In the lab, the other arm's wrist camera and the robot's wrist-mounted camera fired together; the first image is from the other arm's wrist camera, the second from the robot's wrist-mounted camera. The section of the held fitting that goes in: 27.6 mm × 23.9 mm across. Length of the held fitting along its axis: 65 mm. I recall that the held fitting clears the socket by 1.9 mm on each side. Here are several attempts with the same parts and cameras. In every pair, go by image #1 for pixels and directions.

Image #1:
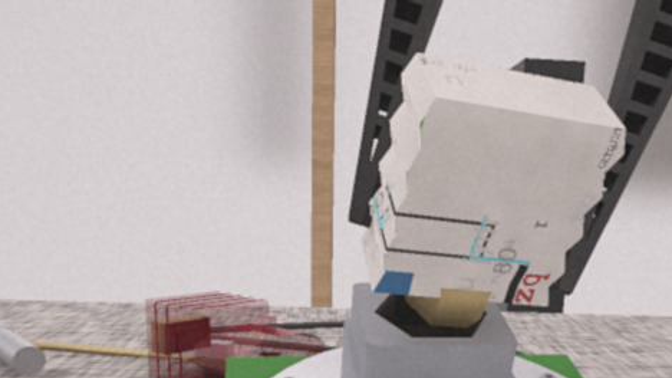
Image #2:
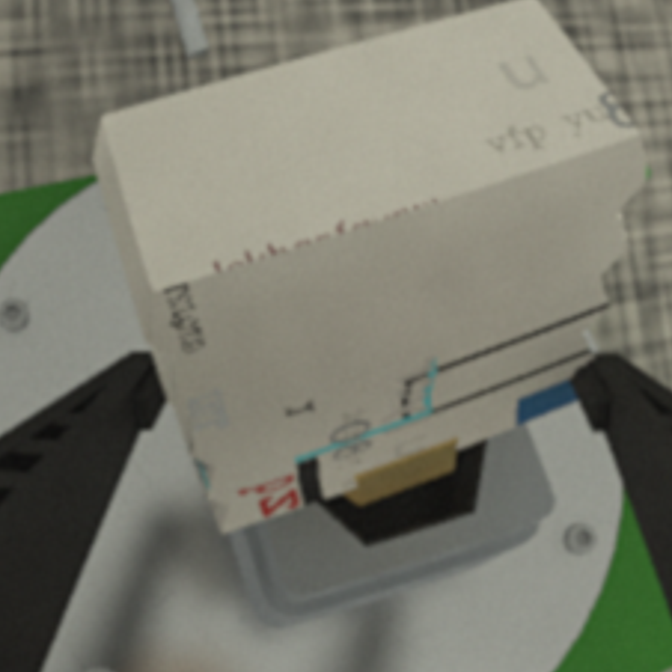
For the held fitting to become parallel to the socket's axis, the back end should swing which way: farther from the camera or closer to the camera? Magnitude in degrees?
Farther, 11°

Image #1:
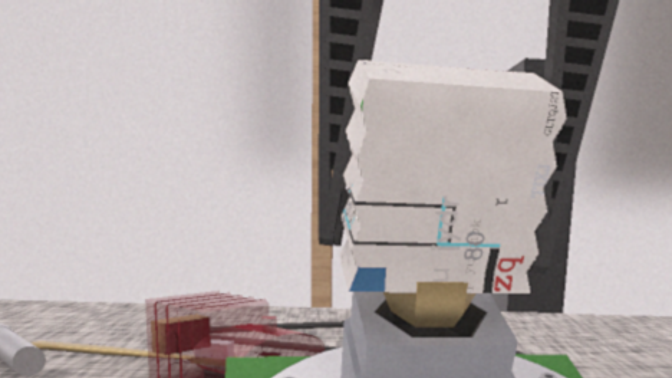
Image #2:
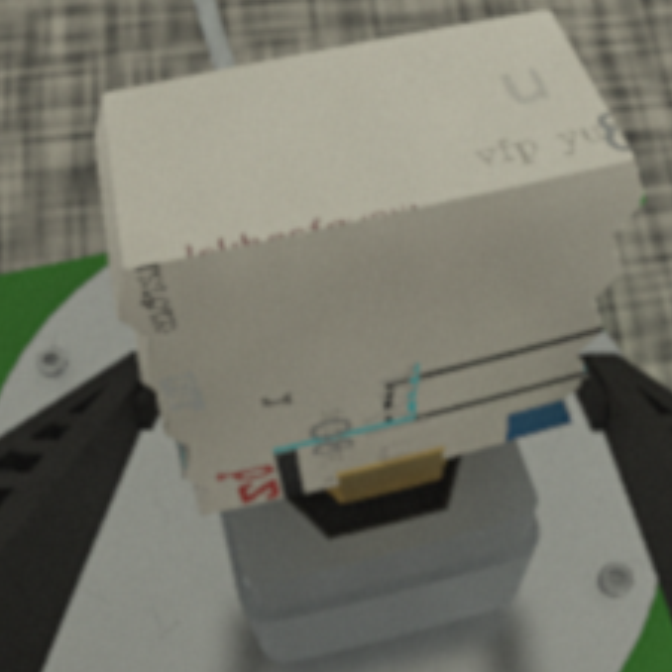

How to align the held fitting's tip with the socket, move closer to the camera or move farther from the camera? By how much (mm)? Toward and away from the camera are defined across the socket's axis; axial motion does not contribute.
0 mm

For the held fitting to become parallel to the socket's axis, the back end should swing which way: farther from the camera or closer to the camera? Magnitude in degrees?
0°

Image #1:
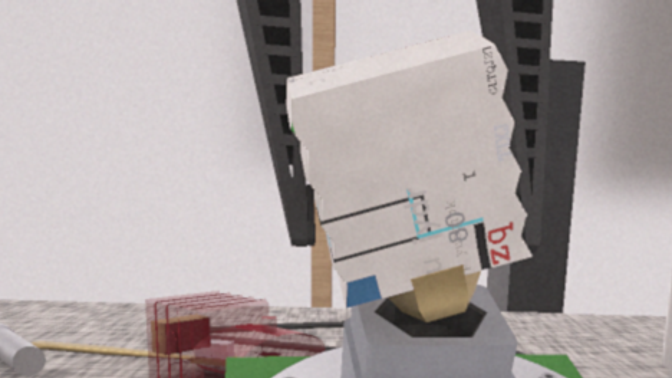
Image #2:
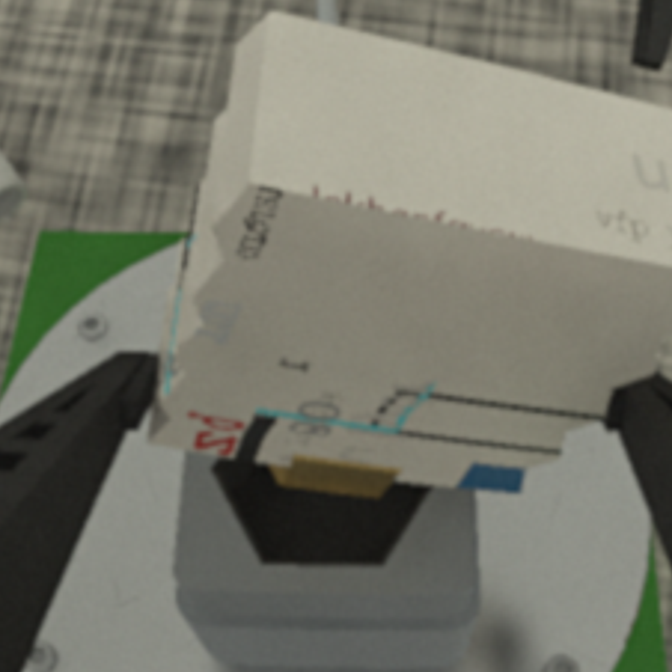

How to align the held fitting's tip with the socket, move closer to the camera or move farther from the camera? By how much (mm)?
Farther, 4 mm

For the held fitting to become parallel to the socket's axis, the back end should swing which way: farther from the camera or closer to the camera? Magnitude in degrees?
Farther, 5°

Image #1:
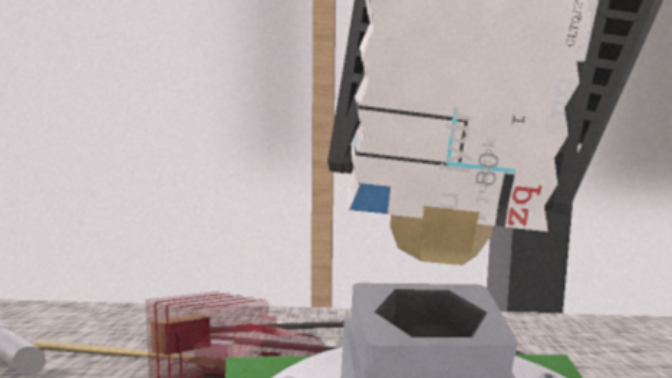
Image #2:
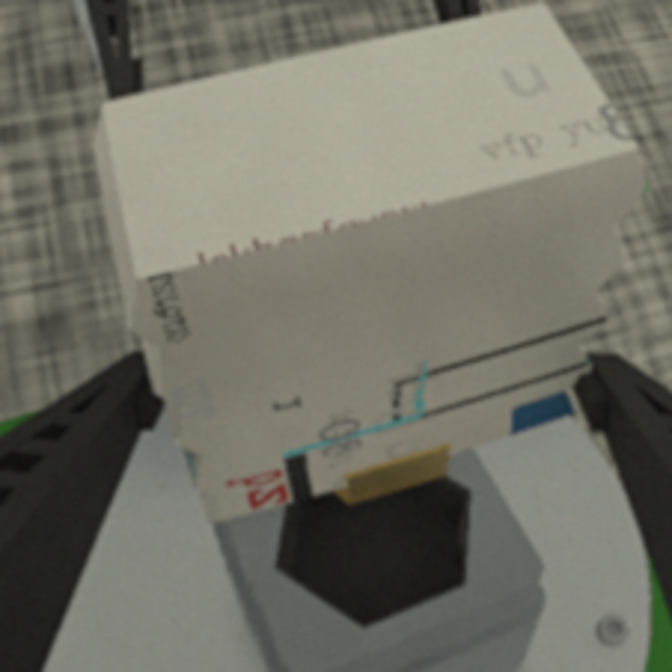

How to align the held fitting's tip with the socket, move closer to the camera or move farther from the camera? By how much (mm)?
Farther, 5 mm

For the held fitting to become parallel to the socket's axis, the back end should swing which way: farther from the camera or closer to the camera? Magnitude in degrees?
Closer, 6°

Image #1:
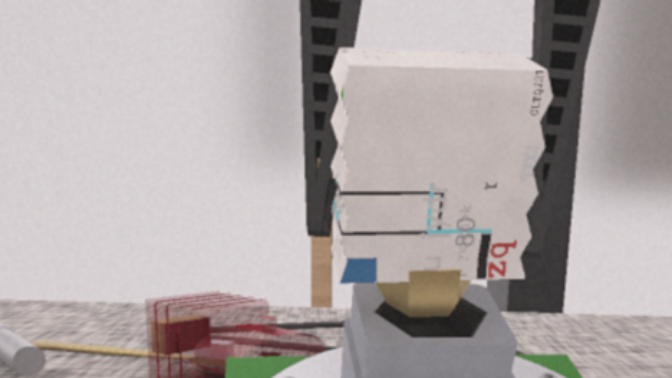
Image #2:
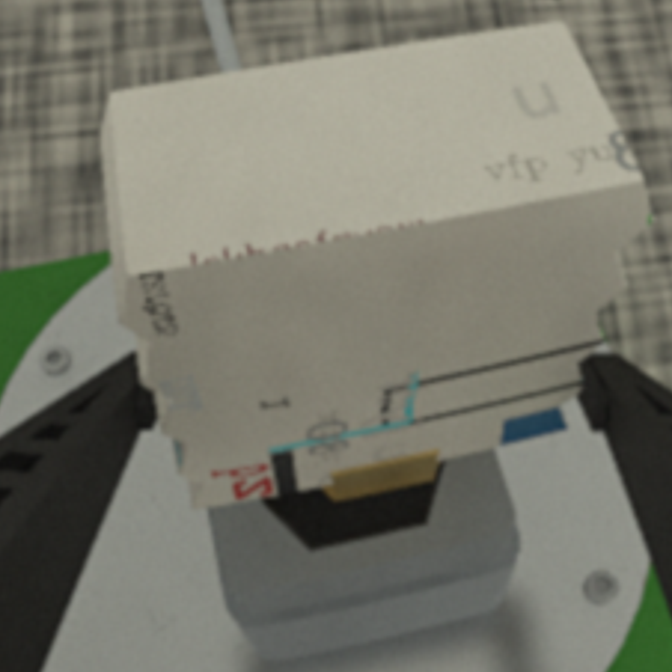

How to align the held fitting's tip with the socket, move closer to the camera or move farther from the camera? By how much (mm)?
Farther, 1 mm

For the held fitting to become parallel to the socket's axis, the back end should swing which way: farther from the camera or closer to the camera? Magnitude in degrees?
Farther, 1°
